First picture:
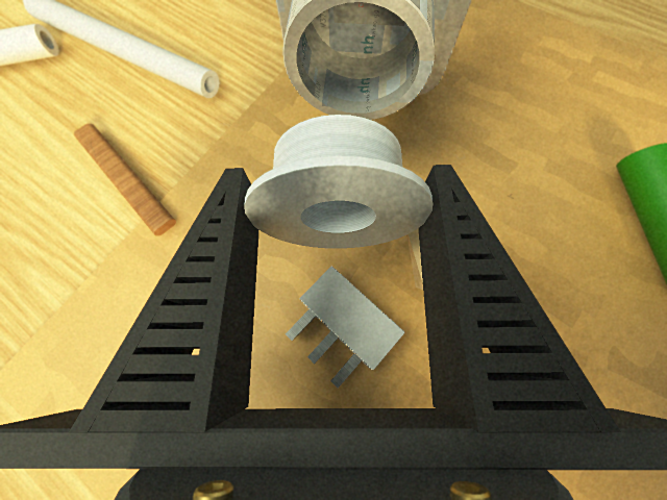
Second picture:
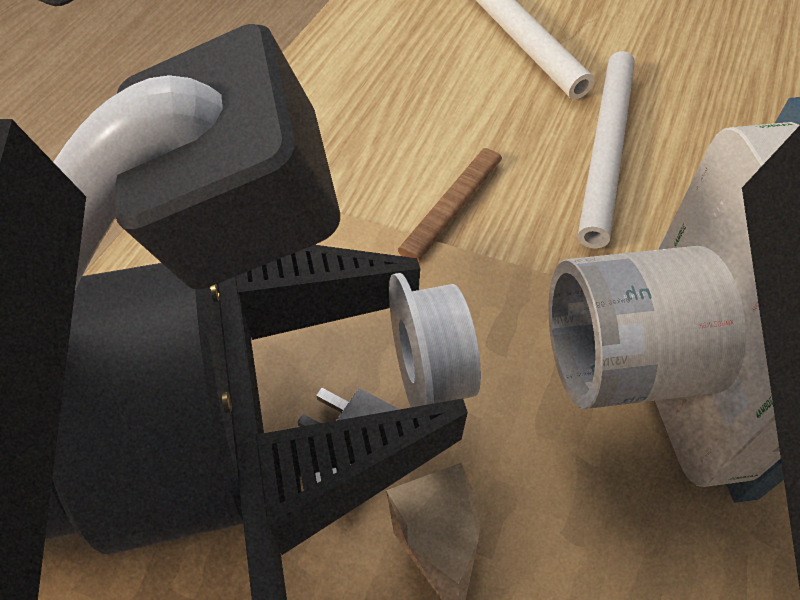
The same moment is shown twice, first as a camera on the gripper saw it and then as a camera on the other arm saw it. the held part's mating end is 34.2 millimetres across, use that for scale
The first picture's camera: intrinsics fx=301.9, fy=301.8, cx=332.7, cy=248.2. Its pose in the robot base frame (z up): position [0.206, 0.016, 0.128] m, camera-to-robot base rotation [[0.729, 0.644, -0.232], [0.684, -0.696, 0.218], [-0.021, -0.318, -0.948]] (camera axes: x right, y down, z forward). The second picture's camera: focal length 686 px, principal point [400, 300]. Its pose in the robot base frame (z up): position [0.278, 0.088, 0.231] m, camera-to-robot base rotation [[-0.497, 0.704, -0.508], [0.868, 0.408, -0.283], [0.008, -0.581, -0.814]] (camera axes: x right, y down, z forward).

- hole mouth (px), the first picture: [356, 68]
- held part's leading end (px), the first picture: [337, 161]
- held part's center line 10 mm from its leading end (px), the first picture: [337, 193]
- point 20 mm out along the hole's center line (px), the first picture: [351, 121]
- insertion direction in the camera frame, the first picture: [0.10, -0.94, 0.31]
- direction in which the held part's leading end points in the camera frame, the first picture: [0.00, -0.94, 0.33]
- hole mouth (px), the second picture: [571, 334]
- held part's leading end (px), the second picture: [462, 340]
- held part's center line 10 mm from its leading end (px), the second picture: [430, 346]
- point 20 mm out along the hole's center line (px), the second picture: [506, 341]
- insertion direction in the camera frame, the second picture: [0.99, -0.11, 0.09]
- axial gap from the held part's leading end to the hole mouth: 32.7 mm
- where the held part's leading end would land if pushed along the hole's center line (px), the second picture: [568, 328]
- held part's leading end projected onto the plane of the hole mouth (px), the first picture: [347, 70]
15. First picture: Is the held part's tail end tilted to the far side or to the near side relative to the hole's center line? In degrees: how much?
near side, 1°
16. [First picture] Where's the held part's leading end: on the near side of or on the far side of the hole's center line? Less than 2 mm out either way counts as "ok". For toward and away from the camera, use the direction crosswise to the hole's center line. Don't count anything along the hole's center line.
ok
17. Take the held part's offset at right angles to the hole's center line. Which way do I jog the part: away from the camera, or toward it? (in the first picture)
toward
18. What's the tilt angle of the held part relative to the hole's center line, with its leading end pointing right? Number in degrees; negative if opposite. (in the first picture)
-6
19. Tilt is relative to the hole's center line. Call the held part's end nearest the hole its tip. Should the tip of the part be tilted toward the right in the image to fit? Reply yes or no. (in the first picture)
yes
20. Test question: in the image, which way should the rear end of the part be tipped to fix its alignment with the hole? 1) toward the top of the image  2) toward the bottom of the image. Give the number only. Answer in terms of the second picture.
1
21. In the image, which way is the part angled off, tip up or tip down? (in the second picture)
Tip up
